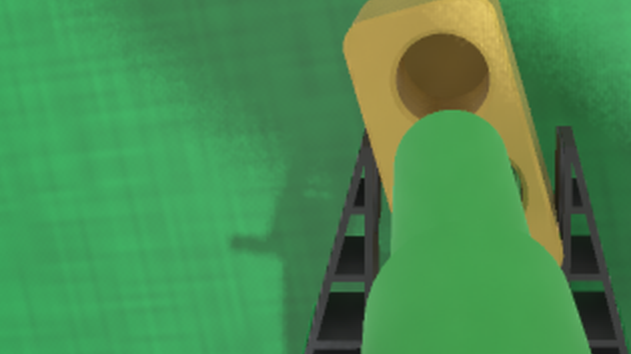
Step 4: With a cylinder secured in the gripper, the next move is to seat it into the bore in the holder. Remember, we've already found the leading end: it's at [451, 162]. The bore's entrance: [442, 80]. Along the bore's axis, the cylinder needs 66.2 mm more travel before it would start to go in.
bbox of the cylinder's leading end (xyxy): [403, 116, 497, 208]
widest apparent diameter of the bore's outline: 95 px
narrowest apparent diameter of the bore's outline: 92 px
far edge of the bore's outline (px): [436, 126]
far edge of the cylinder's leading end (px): [444, 208]
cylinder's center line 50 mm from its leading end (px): [462, 256]
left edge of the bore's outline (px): [395, 74]
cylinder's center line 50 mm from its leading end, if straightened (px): [439, 261]
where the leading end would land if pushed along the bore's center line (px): [460, 81]
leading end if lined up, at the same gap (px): [428, 162]

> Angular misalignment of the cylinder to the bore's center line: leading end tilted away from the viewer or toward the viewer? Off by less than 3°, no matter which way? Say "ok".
ok

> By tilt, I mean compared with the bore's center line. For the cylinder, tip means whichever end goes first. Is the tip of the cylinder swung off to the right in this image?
No.

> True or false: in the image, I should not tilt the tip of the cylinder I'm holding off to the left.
True
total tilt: 5°
